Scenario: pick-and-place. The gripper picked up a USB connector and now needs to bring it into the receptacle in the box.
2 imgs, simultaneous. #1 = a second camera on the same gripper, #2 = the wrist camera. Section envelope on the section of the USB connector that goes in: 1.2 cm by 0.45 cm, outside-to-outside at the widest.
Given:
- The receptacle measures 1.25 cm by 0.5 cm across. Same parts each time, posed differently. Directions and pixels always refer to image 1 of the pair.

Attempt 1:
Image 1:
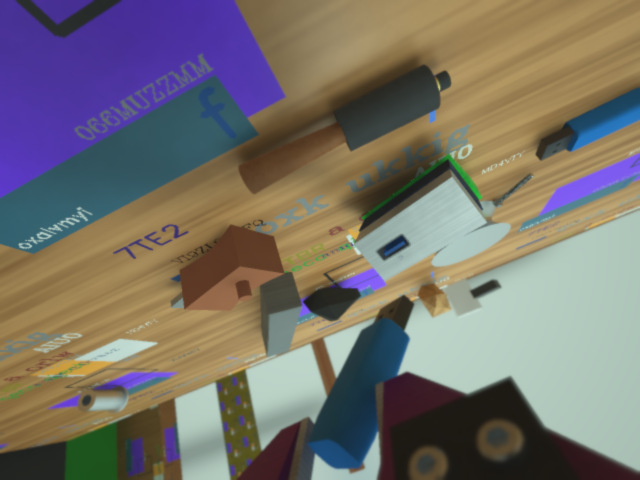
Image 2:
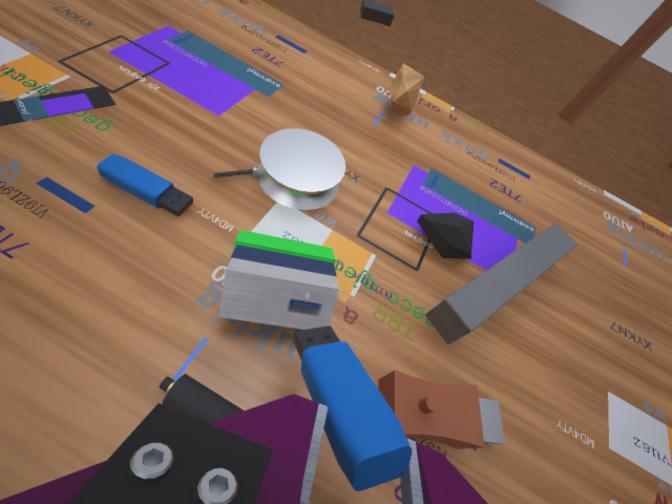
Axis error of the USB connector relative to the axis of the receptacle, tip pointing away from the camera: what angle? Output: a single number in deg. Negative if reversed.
-11
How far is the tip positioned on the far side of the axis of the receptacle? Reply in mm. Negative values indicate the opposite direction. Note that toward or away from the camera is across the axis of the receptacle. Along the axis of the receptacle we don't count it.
5
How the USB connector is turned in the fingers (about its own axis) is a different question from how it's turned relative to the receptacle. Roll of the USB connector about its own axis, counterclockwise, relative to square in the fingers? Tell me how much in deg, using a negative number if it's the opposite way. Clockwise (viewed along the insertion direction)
18
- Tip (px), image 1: (396, 306)
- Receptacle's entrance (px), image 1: (392, 247)

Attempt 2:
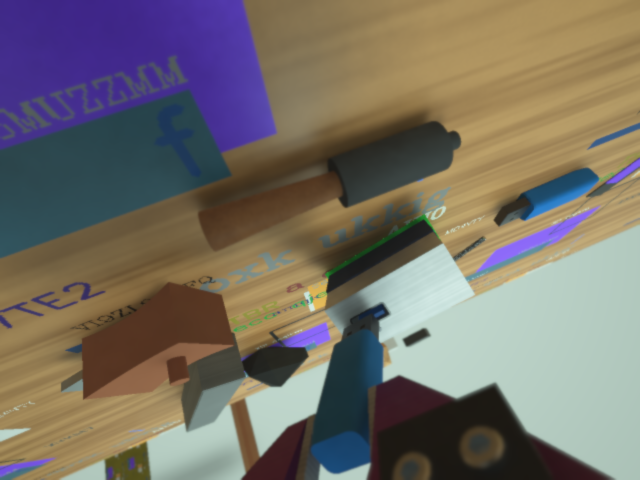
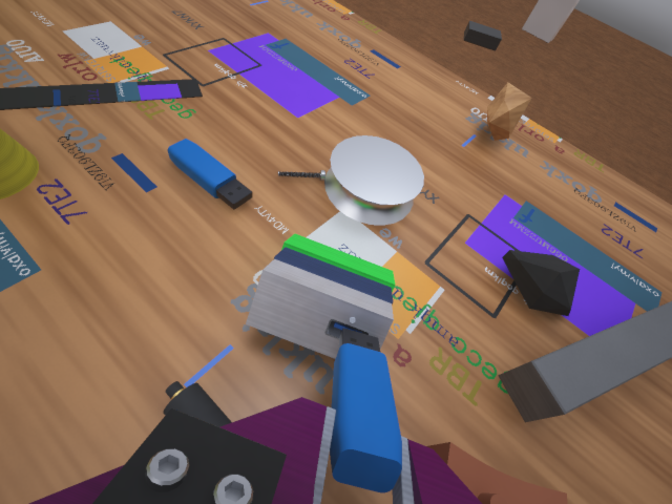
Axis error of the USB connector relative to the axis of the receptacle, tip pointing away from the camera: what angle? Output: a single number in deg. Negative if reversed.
-1
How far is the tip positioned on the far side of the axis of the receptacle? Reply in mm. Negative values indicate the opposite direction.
2
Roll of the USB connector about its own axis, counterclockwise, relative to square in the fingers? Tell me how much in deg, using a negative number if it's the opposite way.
3
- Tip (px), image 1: (361, 325)
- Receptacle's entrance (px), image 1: (370, 317)

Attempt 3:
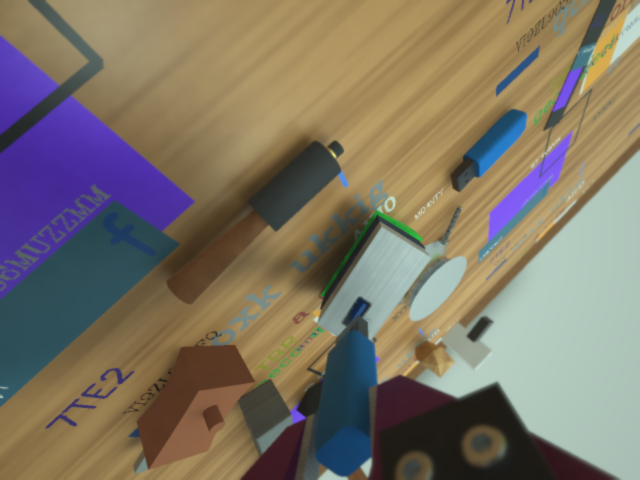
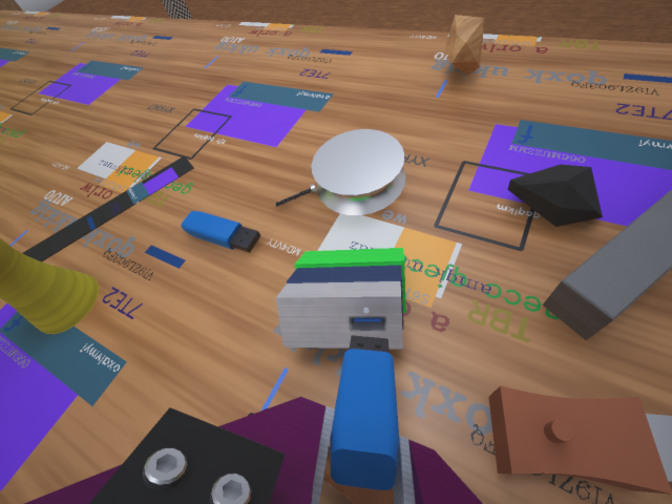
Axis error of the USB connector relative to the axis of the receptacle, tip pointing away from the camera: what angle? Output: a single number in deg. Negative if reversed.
-4
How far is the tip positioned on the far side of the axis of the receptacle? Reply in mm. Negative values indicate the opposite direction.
1
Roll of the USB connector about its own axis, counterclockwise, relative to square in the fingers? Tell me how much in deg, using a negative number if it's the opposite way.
18
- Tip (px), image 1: (351, 329)
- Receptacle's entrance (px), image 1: (356, 313)

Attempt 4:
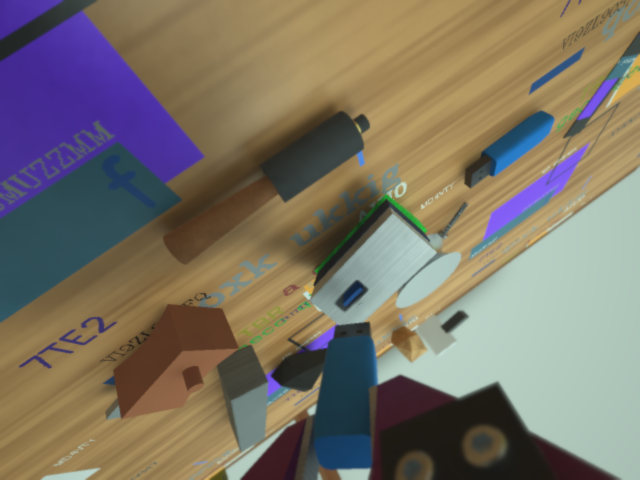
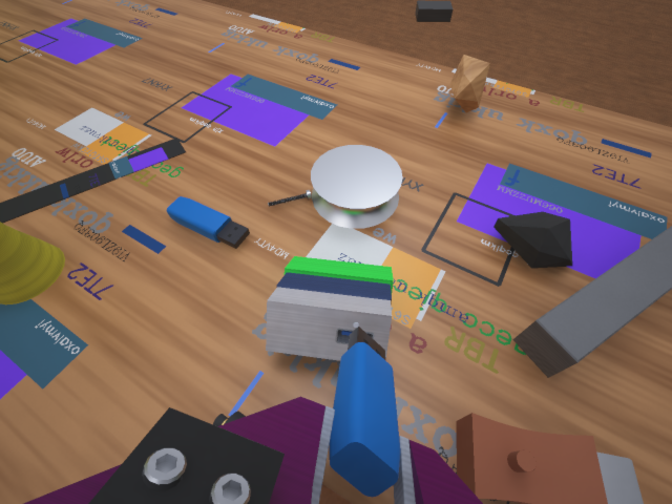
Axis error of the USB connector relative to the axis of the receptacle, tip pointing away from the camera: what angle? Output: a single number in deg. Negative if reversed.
0
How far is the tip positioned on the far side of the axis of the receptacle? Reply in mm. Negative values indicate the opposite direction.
7
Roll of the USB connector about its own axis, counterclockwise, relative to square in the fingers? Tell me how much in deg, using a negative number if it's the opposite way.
-22
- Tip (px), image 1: (353, 328)
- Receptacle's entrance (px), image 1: (350, 296)

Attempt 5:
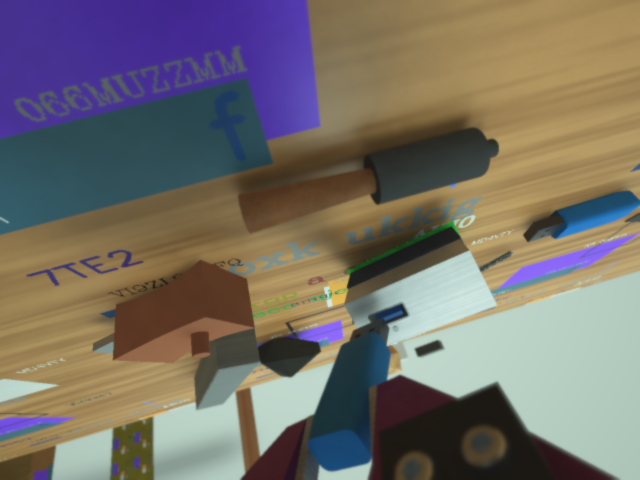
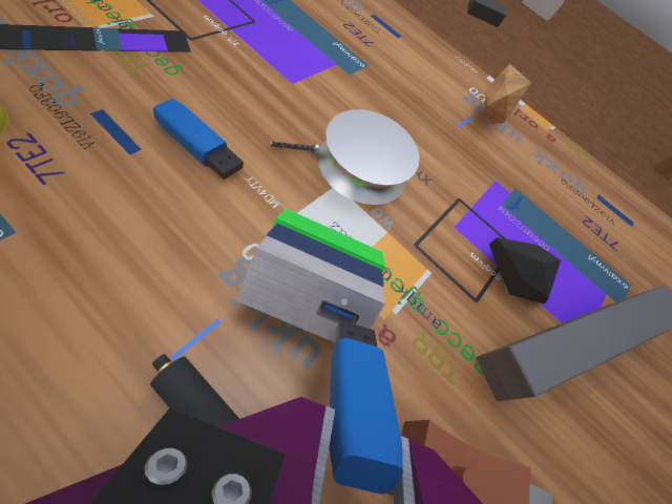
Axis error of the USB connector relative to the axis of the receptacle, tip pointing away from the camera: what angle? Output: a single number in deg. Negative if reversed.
-1
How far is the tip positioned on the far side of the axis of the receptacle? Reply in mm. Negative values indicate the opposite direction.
3
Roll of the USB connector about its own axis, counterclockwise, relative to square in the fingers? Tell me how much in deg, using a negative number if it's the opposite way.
0
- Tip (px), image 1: (370, 329)
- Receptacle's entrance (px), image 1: (388, 316)

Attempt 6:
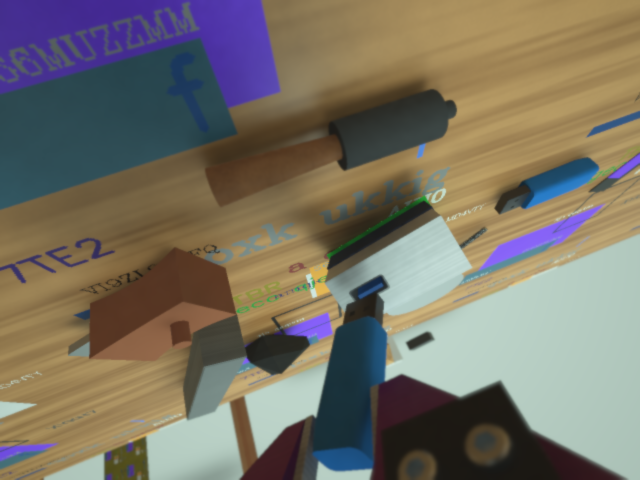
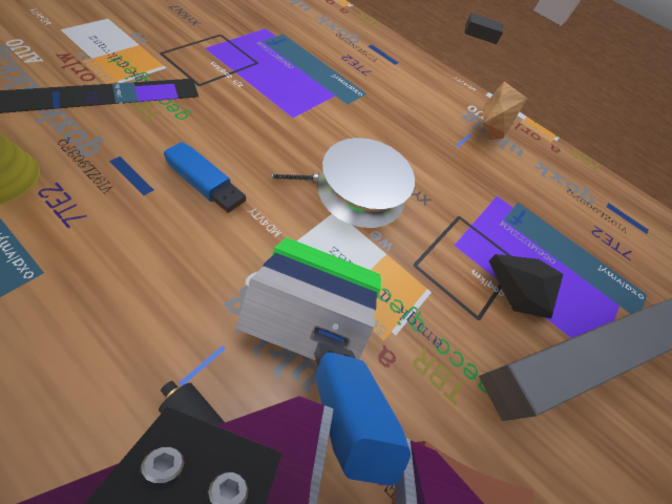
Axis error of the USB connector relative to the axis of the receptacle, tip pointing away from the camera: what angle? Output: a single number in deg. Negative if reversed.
-18
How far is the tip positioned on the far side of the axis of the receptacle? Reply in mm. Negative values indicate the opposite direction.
1
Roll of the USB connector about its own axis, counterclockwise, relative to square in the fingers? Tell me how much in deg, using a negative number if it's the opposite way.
2
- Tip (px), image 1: (365, 302)
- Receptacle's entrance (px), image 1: (369, 289)
